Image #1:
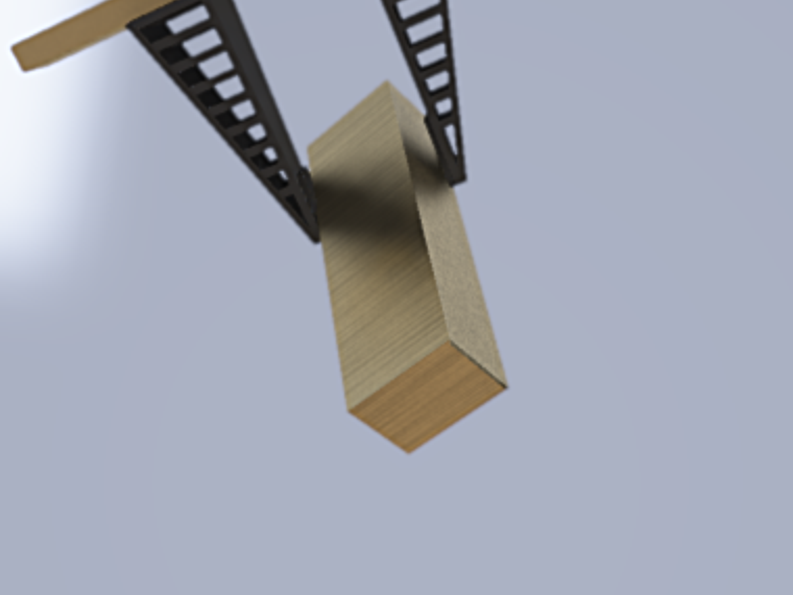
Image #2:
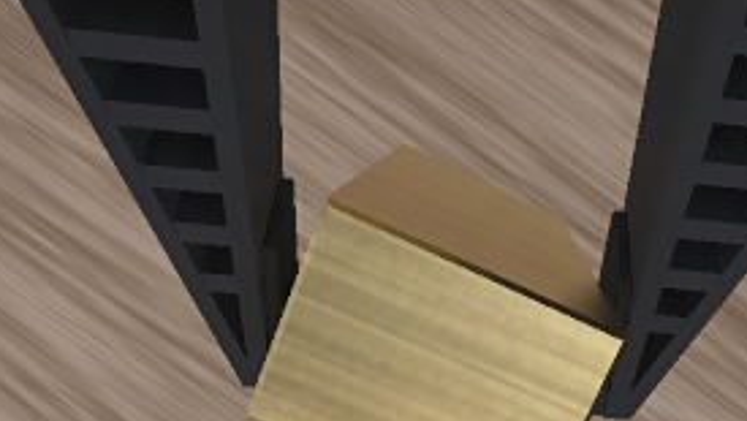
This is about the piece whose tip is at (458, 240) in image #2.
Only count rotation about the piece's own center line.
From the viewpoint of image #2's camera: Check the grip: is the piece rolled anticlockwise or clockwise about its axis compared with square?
Clockwise
